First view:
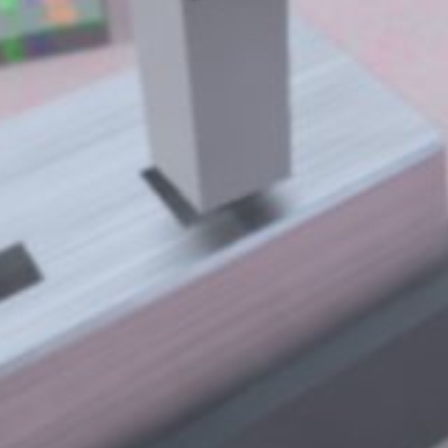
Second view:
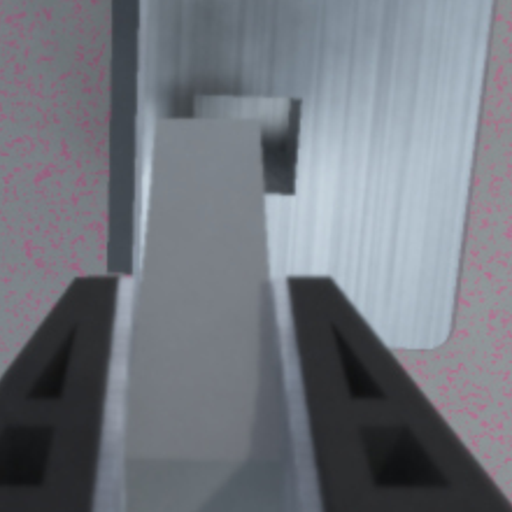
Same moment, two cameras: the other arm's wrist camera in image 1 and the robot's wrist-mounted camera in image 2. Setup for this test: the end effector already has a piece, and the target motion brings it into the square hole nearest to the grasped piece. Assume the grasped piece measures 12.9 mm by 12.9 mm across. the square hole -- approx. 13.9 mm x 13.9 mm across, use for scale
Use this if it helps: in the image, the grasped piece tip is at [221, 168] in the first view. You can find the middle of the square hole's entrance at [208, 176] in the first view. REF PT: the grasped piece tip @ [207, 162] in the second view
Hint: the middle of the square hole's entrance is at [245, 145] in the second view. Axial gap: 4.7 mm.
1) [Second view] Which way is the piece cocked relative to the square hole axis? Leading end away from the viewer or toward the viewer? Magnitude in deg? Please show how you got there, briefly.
Leading end at [207, 162]
50 mm back along its center line: [203, 492]
If it were straight, that would be at [216, 431]
The difference has a component of 64.3 px away from the viewer
At about 9.88 px/mm, that's 64.3 / 9.88 = 6.5 mm
Its rear end leans asin(6.5 / 50) = 7° that way, so its leading end points toward the viewer
Final answer: toward, 7°
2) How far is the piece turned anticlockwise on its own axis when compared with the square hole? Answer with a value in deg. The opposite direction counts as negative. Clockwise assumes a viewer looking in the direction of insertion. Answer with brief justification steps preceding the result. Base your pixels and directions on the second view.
Across its leading end, its midline runs from [157, 162] to [258, 162]
Matched to the square hole, that would run from [157, 160] to [258, 164]
So it's rolled about 3° anticlockwise
Final answer: 3
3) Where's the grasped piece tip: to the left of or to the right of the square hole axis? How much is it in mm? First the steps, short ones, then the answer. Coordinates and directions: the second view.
Leading end at [207, 162], square hole at [245, 145]
Gap along the axis ≈ 4.7 mm
Pushed straight in, it lands at [207, 146]
Its miss has a component of 38.4 px to the left
Scale that way ≈ 7.63 px/mm
Offset = 38.4 / 7.63 = 5.0 mm
Final answer: left, 5.0 mm
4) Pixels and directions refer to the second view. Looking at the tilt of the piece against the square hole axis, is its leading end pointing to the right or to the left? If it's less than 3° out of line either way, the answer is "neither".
neither
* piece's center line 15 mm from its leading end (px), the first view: [213, 68]
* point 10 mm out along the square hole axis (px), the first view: [192, 118]
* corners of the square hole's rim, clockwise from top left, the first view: [137, 172], [229, 130], [279, 181], [184, 228]
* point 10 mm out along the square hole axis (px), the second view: [249, 180]
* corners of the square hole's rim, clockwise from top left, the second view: [194, 94], [302, 98], [294, 195], [190, 191]
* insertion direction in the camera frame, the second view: [0.02, -0.30, 0.96]
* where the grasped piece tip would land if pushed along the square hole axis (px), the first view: [228, 195]
